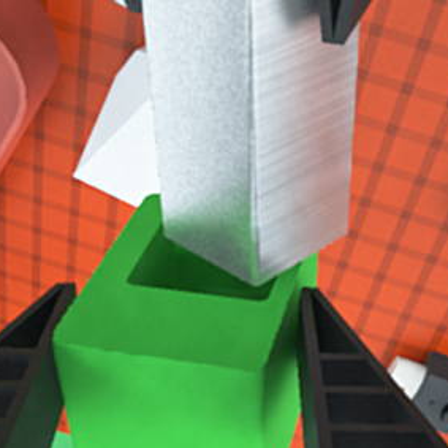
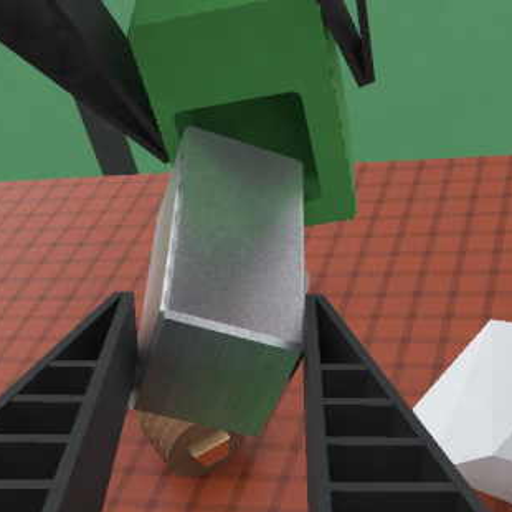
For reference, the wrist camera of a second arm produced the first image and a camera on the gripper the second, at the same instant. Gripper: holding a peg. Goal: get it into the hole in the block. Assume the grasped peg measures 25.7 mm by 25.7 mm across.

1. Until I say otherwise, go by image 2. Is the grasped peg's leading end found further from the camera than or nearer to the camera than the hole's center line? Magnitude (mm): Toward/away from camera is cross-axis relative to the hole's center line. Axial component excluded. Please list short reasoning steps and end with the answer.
Image 2: tip at [228, 189], hole at [250, 157]
Image 1: tip at [255, 237], hole at [214, 253]
Let g be the gap along the axis, d the offset away from image 2's camera, and s the offset to the right in image 2
s ≈ -4.2 mm
In image 2 it looks 7.0 mm out along the axis: 0.54 g + 0.84 d + 0.02 s = 7.0
In image 1 it looks 2.6 mm out along the axis: 0.84 g + 0.44 d + 0.3 s = 2.6
Solving: g = 0.3 mm, d = 8.3 mm
Final answer: further, 8.3 mm

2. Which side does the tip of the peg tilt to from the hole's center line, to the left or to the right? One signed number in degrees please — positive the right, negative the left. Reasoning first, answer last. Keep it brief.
Tip at [228, 189]
50 mm back along its center line: [216, 350]
If it were straight, that would be at [216, 351]
The difference has a component of 0.0 px to the left
At about 5.58 px/mm, that's 0.0 / 5.58 = 0.0 mm
Its rear end leans asin(0.0 / 50) = 0° that way
Final answer: 0

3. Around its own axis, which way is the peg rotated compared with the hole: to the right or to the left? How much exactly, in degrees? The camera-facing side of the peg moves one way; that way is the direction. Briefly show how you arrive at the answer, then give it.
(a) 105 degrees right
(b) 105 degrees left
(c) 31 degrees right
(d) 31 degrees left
Across its tip, its midline runs from [175, 173] to [279, 205]
Matched to the hole, that would run from [176, 198] to [281, 180]
So it's rolled about 31° to the right
Final answer: c

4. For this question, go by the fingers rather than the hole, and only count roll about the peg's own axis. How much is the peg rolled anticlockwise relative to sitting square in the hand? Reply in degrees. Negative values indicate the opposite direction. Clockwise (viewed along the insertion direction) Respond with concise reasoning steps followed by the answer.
Across its tip, its midline runs from [175, 173] to [279, 205]
Square in the fingers, that would run from [174, 188] to [282, 190]
So it's rolled about 19° clockwise
Final answer: -19
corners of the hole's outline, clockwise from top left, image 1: [168, 211], [297, 225], [267, 302], [123, 283]
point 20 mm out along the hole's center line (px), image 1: [209, 155]
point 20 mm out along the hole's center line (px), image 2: [247, 214]
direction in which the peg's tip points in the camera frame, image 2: [-0.03, -0.73, 0.68]
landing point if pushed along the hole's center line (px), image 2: [228, 189]
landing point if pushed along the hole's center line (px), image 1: [255, 238]
